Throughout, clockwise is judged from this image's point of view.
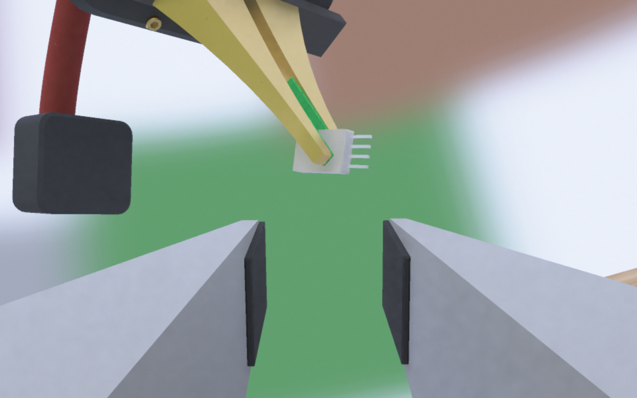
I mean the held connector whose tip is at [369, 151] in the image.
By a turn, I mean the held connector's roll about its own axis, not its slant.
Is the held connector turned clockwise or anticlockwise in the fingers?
Clockwise
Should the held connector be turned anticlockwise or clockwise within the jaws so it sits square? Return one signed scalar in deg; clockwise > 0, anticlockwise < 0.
-5
